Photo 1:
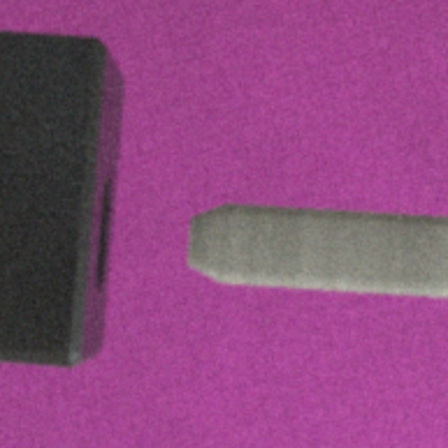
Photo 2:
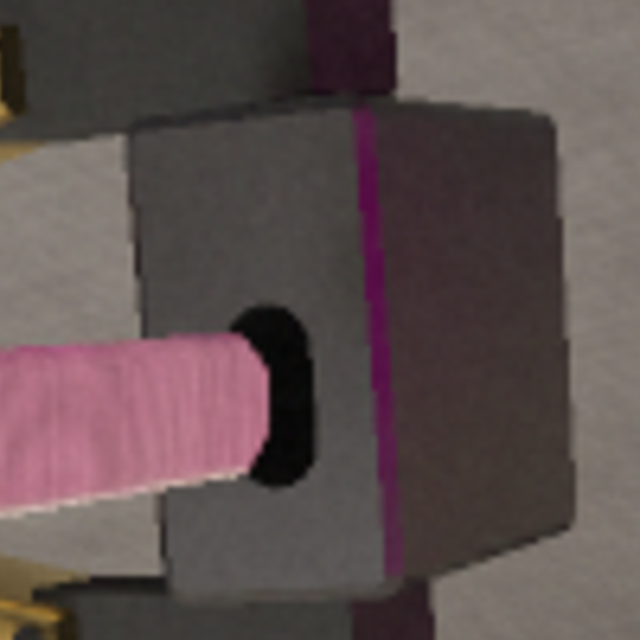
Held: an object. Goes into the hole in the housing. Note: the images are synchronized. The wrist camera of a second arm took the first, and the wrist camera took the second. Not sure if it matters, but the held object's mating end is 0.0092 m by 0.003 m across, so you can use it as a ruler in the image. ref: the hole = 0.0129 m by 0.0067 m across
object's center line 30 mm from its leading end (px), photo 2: [53, 426]
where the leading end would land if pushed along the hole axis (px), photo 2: [308, 393]
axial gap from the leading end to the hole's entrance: 9 mm
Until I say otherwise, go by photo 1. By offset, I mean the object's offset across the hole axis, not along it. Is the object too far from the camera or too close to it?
Too far from the camera, by 3 mm.
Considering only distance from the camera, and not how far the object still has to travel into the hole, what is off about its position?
It is too far from the camera
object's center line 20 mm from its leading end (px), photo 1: [364, 251]
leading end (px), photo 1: [189, 240]
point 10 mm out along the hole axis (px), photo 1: [192, 240]
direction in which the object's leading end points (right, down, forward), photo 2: [0.39, -0.25, 0.89]
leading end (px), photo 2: [255, 402]
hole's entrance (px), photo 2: [271, 397]
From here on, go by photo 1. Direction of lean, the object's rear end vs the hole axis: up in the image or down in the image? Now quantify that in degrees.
up, 1°
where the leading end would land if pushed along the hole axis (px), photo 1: [107, 234]
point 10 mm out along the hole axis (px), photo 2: [213, 406]
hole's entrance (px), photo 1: [103, 233]
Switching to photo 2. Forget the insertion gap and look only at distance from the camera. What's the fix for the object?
Move it away from the camera.
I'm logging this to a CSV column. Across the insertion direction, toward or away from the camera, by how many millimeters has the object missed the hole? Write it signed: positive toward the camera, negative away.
3
